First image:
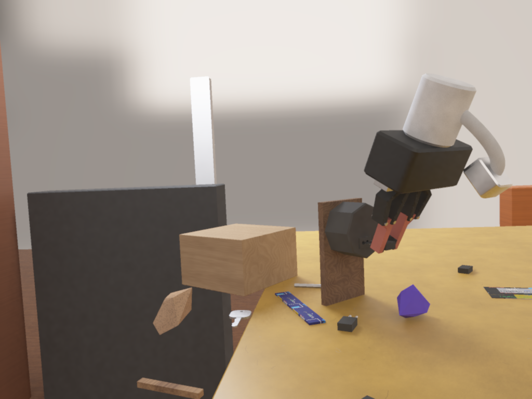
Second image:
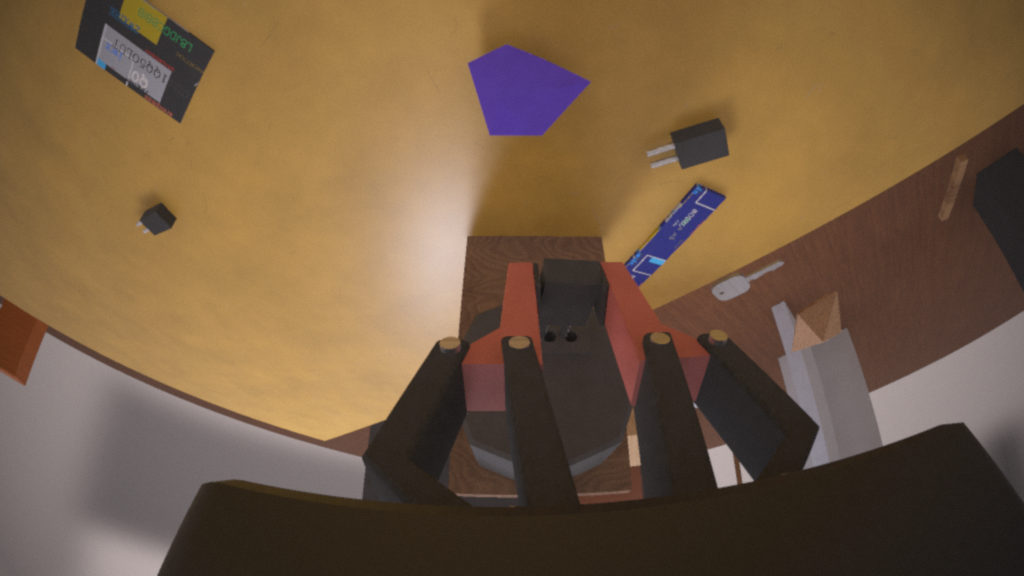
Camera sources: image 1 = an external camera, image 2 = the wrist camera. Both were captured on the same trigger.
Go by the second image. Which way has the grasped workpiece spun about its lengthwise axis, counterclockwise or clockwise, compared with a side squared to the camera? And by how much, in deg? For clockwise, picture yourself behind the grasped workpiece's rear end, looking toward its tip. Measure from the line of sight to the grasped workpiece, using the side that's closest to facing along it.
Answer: counterclockwise, 20°
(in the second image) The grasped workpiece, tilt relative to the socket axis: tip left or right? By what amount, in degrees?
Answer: left, 5°
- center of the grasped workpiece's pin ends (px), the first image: (368, 242)
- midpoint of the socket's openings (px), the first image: (365, 242)
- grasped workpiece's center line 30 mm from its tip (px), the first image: (385, 245)
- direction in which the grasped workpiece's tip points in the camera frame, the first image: [-0.52, -0.04, 0.85]
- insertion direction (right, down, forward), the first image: [-0.60, -0.03, 0.80]
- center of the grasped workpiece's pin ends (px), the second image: (552, 333)
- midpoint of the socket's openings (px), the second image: (560, 336)
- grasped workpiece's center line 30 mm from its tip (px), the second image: (567, 288)
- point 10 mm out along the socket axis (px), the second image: (562, 322)
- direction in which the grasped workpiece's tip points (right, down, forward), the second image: [-0.09, 0.58, 0.81]
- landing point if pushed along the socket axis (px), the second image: (551, 335)
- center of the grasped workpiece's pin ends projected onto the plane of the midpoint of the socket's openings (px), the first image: (367, 242)
